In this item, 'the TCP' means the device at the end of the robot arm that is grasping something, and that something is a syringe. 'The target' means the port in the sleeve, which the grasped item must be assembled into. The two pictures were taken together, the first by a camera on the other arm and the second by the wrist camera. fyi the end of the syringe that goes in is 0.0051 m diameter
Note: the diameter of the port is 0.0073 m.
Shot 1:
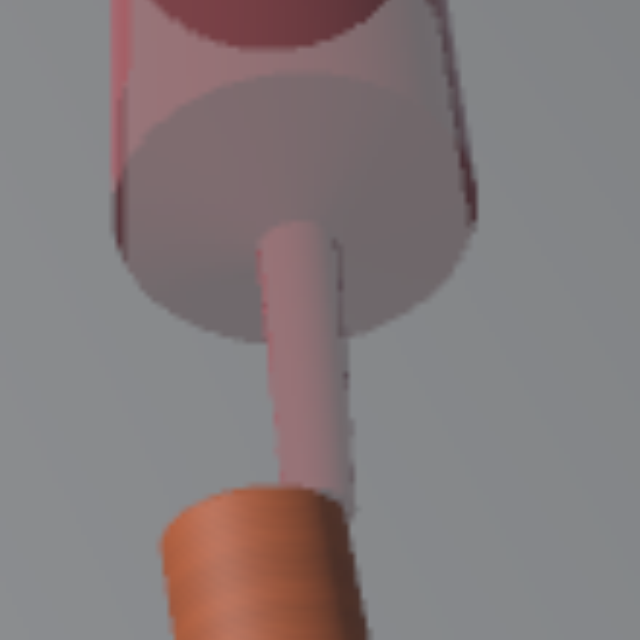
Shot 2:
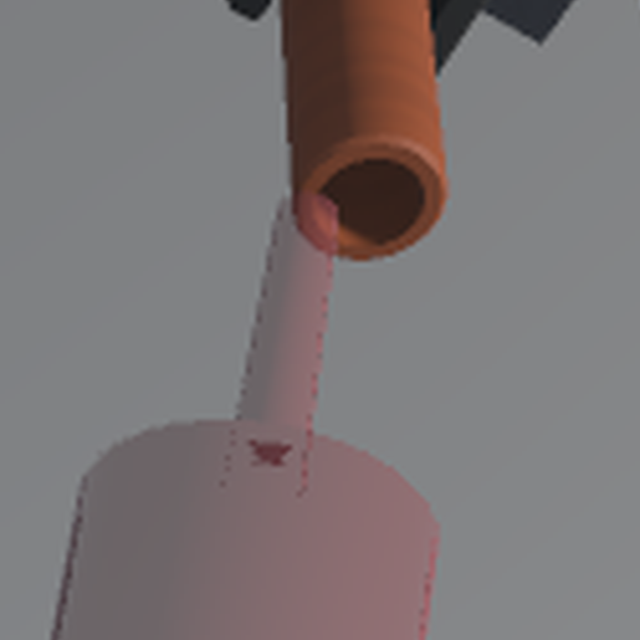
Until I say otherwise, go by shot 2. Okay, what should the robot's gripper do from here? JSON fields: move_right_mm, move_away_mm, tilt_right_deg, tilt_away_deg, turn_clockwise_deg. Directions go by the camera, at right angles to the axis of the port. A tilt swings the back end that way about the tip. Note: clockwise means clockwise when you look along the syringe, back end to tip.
{"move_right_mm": 4.1, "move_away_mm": 0.9, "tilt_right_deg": 11, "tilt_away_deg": -7, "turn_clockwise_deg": 0}

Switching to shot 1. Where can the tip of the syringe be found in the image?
[320, 513]

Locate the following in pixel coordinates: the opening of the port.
[252, 527]

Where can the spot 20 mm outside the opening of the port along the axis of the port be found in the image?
[201, 227]

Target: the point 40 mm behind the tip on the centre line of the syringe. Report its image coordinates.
[282, 48]

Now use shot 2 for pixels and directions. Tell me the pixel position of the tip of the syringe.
[308, 213]

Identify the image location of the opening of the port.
[369, 204]

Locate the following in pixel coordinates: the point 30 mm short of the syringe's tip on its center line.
[242, 617]

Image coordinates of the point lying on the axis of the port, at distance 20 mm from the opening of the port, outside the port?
[389, 439]

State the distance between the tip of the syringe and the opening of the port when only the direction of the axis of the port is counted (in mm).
1.1 mm

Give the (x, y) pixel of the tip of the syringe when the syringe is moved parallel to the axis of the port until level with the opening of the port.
[307, 201]

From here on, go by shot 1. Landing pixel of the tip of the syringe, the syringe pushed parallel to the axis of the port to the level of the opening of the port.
[323, 530]

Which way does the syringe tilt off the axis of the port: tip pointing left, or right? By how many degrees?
Left, 5°

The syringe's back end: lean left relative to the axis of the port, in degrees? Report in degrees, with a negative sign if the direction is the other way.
-5
